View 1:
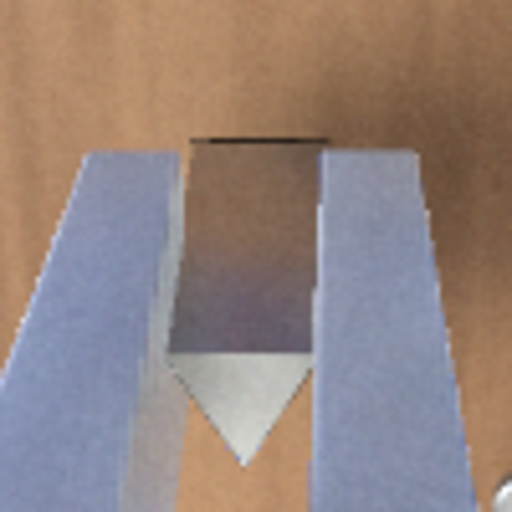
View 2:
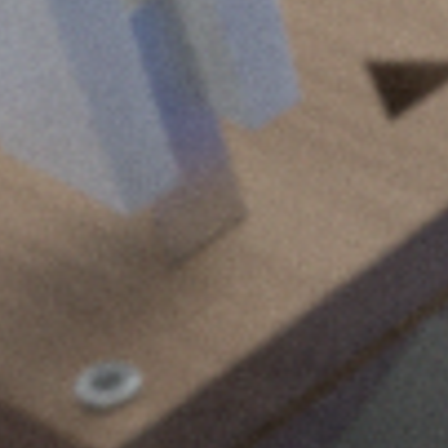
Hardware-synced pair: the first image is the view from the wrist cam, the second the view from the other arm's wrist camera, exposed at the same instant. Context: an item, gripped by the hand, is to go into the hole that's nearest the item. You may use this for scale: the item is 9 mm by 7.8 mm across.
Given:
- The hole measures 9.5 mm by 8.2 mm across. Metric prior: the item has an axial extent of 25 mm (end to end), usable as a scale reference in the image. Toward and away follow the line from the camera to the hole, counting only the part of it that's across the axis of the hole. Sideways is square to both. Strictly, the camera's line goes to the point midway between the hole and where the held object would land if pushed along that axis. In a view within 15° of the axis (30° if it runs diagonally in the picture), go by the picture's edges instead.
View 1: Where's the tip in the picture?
x=262, y=175
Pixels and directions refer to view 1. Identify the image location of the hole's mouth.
x=261, y=175
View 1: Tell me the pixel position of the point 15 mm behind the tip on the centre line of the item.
x=251, y=293
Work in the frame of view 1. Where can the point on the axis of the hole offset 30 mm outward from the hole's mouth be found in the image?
x=236, y=441
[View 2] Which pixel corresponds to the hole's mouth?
x=192, y=232
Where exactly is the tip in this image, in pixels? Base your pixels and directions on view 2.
x=191, y=231
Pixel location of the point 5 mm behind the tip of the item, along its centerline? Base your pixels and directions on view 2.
x=176, y=187
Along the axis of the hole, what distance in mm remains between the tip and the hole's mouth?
0.2 mm
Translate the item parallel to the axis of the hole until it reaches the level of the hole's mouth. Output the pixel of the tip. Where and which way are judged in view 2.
x=191, y=233
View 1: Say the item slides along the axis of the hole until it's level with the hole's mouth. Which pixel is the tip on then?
x=262, y=174
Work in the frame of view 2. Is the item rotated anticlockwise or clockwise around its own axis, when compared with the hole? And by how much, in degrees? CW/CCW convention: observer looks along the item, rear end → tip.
0°
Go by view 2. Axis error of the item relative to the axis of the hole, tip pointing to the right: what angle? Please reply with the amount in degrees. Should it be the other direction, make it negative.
0
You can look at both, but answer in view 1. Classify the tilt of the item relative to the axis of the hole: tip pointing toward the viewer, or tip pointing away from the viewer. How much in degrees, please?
0°
